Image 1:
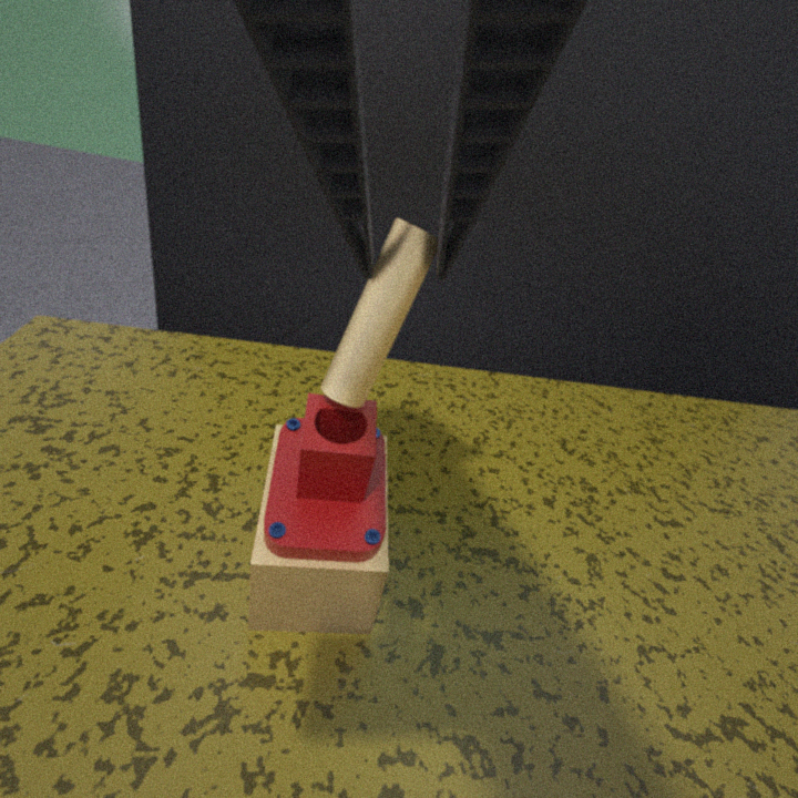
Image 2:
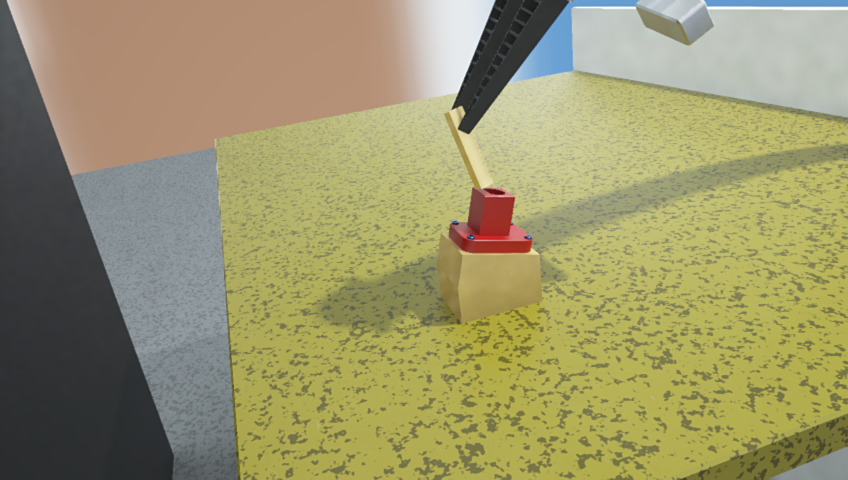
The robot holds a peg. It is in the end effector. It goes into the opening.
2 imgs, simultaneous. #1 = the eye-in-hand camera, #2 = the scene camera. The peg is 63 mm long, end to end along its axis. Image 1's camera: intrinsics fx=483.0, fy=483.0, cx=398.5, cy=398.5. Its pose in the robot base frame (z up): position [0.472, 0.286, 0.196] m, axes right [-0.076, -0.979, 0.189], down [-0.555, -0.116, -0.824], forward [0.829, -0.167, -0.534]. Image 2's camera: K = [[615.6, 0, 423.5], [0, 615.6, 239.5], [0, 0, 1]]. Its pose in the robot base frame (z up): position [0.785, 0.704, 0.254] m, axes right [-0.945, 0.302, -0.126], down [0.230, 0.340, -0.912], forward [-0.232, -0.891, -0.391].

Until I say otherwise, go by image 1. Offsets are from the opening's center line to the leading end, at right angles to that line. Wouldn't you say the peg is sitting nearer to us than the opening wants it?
No
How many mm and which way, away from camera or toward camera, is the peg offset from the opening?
9.4 mm away from the camera.
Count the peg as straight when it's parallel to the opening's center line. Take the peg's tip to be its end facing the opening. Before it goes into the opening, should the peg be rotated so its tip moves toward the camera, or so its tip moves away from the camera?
It should be rotated so its tip moves away from the camera.
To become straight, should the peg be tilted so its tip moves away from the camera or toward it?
It should be tilted so its tip moves away from the camera.
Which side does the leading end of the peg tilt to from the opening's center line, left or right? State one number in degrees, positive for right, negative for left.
-13.8
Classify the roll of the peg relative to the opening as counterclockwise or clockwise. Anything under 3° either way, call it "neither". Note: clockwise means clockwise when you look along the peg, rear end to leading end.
neither
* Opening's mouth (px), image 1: x=341, y=422
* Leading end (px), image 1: x=342, y=395
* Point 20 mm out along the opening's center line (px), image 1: x=348, y=384
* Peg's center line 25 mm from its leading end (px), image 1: x=370, y=334
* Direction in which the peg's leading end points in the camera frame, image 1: [-0.43, 0.86, 0.28]
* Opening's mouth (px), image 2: x=493, y=191
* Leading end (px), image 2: x=483, y=186
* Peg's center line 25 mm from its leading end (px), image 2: x=471, y=156
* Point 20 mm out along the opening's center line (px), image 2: x=497, y=166
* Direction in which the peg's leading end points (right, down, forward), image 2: [0.40, 0.90, 0.17]
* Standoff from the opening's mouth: 4.1 mm
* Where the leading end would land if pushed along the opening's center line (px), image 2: x=482, y=191
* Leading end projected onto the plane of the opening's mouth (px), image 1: x=341, y=402
